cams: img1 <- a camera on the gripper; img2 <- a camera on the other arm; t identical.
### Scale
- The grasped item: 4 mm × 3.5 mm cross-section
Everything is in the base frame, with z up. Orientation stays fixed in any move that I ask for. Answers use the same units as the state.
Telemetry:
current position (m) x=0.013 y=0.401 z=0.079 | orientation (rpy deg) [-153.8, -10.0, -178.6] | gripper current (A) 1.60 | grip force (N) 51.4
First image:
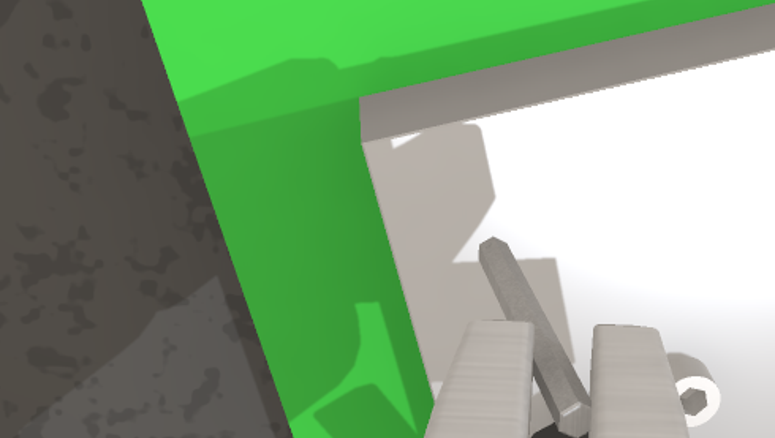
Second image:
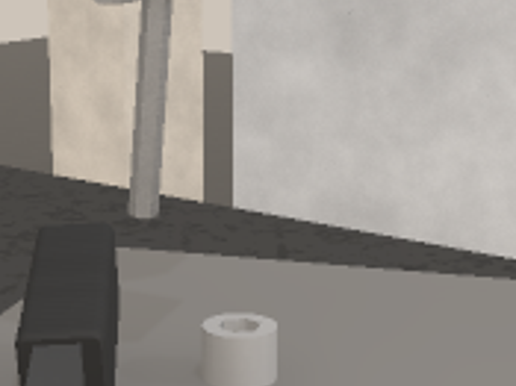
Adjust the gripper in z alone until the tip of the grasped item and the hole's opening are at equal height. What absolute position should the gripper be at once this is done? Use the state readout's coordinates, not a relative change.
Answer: x=0.013 y=0.401 z=0.076
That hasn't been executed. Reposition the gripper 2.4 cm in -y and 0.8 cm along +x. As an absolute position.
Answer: x=0.021 y=0.377 z=0.079
